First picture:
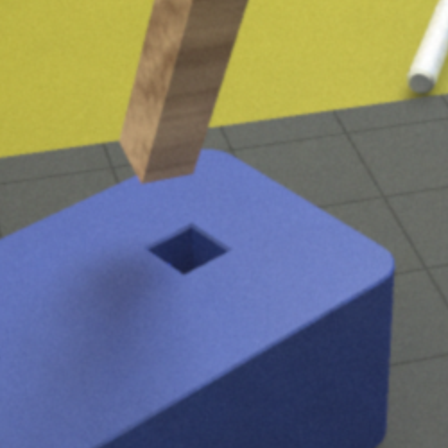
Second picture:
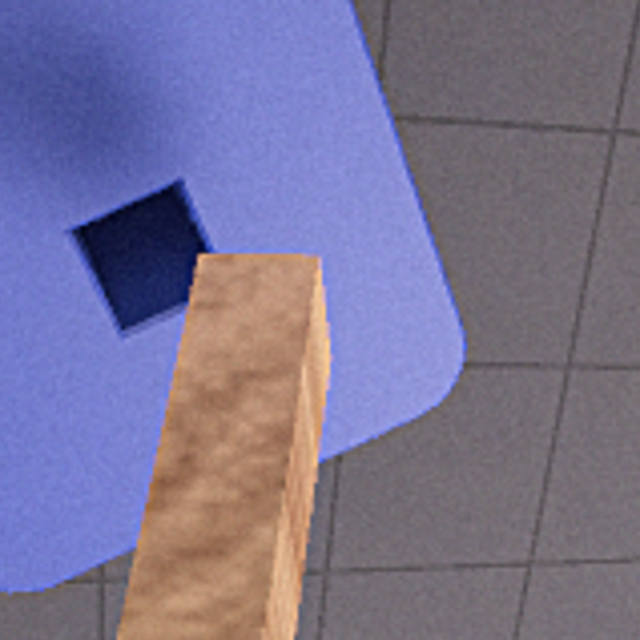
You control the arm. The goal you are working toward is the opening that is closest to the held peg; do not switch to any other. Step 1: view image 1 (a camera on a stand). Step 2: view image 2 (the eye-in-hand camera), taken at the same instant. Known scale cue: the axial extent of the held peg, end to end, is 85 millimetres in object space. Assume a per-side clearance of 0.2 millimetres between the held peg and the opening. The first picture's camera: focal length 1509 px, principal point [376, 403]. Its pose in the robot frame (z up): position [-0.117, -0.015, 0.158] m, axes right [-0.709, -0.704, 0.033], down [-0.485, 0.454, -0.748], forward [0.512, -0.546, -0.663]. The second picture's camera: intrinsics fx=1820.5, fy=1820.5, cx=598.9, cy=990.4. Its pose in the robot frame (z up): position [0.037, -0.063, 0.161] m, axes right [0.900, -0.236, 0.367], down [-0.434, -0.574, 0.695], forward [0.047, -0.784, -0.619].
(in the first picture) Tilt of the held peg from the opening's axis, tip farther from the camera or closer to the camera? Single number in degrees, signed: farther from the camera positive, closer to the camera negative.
18
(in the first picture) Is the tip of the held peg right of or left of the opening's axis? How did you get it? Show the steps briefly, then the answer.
Tip at [156, 158], opening at [187, 248]
Gap along the axis ≈ 13.5 mm
Pushed straight in, it lands at [161, 231]
Its miss has a component of 25.2 px left
Scale that way ≈ 6.39 px/mm
Offset = 25.2 / 6.39 = 3.9 mm
Answer: Left
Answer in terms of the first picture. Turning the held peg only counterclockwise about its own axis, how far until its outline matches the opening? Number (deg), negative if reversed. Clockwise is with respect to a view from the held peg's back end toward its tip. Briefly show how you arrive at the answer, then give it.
Across its tip, its midline runs from [129, 163] to [181, 153]
Matched to the opening, that would run from [133, 168] to [178, 148]
So it's rolled about 15° clockwise
Answer: 15
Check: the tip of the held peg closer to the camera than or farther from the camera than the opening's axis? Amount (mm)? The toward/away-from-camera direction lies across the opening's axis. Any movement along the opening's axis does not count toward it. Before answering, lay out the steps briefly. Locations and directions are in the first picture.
The first picture: tip at [156, 158], opening at [187, 248]
The second picture: tip at [267, 304], opening at [150, 260]
Let g be the gap along the axis, d the offset away from the first picture's camera, and s the offset to the right in the first picture
s ≈ -3.9 mm
In the first picture it looks 13.9 mm out along the axis: 0.81 g + 0.58 d + 0.01 s = 13.9
In the second picture it looks 6.4 mm across the axis (right is positive): 0.8 d - 0.6 s = 6.4
Solving: g = 13.6 mm, d = 5.1 mm
Answer: Farther, 5.1 mm
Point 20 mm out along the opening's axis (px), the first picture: [181, 138]
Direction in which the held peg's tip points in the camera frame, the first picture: [-0.30, 0.52, 0.80]
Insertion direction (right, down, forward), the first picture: [-0.03, 0.75, 0.66]
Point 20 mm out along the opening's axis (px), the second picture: [210, 384]
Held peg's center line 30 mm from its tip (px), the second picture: [221, 576]
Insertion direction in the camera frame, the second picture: [-0.37, -0.69, 0.62]
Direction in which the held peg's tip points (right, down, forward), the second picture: [-0.01, -0.81, 0.59]
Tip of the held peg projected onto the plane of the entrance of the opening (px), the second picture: [224, 226]
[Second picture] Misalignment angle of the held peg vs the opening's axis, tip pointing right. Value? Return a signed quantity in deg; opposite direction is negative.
22
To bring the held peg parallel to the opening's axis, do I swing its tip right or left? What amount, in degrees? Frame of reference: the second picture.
Left, 22°
